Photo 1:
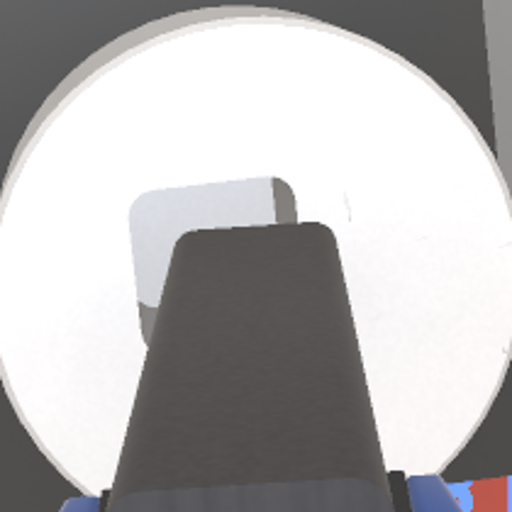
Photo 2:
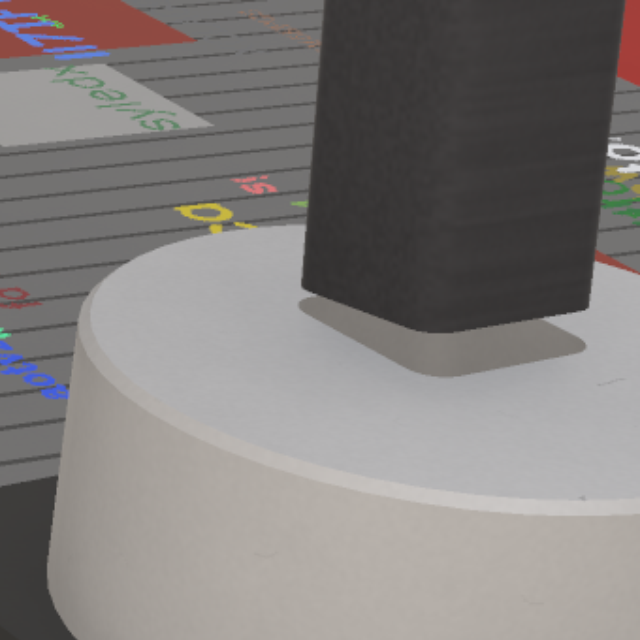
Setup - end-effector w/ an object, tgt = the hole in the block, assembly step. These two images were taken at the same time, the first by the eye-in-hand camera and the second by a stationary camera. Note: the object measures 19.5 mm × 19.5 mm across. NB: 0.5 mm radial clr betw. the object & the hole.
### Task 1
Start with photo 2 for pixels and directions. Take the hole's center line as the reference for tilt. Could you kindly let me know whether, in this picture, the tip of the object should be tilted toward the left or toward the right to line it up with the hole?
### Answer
The tip should be tilted toward the left.

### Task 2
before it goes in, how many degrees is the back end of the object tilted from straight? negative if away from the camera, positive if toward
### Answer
-5°

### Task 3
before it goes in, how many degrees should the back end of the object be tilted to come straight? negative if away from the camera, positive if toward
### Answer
+5°

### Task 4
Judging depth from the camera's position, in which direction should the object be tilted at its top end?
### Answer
Toward the camera's position

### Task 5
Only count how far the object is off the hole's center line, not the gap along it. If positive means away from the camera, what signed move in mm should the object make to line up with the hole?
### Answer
+6 mm
